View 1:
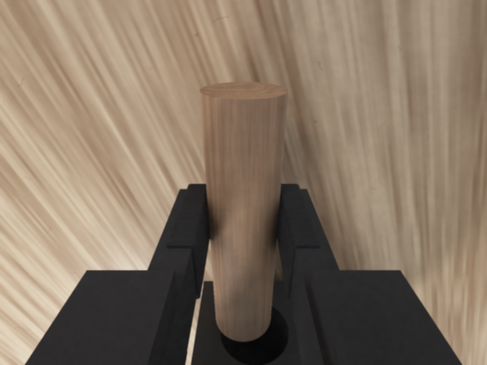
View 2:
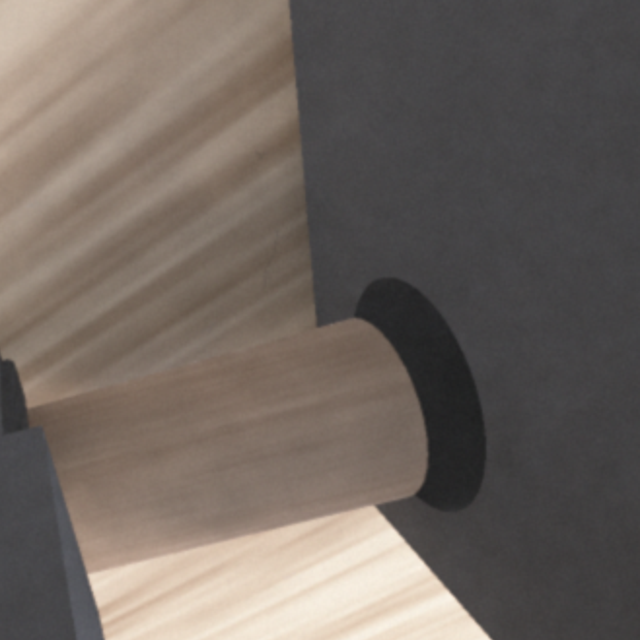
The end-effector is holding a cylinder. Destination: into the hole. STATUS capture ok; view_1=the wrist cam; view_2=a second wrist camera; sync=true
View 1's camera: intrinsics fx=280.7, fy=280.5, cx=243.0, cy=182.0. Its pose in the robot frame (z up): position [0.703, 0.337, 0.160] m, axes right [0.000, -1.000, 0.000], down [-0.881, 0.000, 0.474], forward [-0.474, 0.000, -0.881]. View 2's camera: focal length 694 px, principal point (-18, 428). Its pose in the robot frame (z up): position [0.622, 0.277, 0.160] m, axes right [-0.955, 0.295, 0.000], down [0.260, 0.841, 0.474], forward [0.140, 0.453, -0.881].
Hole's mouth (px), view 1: (254, 329)
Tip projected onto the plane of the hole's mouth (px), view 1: (243, 316)
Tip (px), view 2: (374, 407)
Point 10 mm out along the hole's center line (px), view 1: (254, 315)
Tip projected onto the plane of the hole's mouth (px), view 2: (383, 405)
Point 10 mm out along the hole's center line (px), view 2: (332, 414)
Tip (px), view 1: (243, 314)

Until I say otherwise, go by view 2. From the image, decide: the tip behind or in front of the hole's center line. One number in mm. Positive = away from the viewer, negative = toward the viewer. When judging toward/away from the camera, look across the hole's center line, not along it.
8.7

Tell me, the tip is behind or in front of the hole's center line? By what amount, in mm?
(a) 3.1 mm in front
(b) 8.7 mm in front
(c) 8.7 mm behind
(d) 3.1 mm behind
c
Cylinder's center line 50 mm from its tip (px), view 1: (243, 235)
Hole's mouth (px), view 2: (409, 394)

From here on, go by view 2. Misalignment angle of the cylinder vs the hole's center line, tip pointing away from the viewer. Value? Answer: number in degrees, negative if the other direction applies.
1
